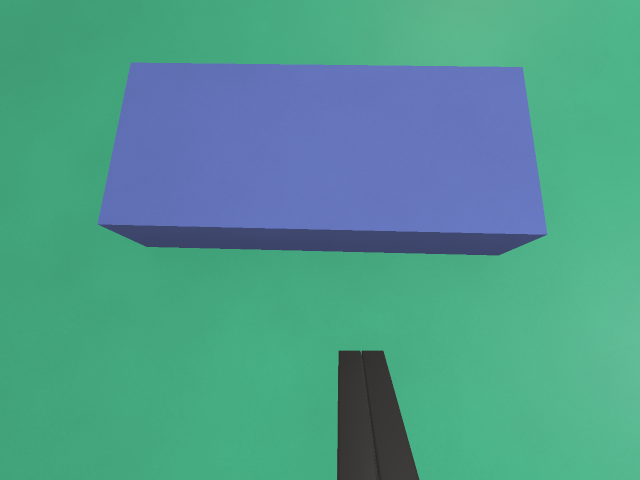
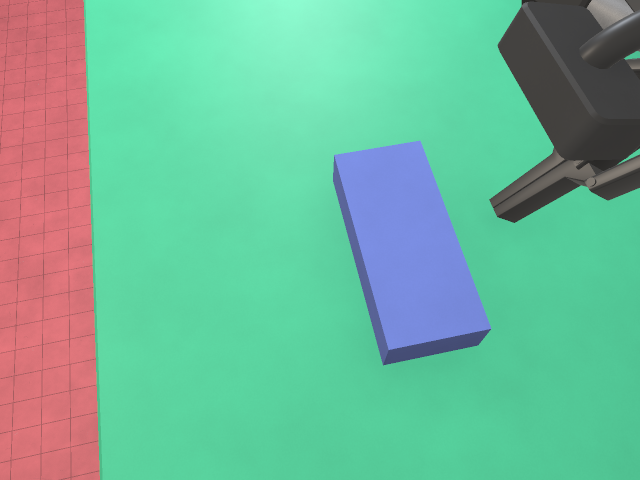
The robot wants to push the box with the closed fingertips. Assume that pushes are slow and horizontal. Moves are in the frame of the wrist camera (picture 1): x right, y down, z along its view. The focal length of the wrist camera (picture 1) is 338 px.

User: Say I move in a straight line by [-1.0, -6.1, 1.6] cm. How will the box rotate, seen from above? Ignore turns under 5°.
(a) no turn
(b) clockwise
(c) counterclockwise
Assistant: a

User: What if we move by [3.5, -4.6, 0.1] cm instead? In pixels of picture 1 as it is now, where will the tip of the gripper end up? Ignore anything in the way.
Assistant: [475, 223]
